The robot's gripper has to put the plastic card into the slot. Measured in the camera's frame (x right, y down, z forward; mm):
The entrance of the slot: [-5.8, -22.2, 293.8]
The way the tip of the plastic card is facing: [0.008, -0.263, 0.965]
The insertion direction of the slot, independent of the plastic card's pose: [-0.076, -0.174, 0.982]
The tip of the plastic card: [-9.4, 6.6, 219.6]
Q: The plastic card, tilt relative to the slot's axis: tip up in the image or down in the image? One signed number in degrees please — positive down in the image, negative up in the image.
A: -5
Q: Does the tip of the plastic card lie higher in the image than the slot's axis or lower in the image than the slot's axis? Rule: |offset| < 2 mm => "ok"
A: lower
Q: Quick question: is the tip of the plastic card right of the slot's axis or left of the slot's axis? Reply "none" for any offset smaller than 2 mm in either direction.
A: left
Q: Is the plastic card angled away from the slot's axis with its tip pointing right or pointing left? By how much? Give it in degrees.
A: right, 5°
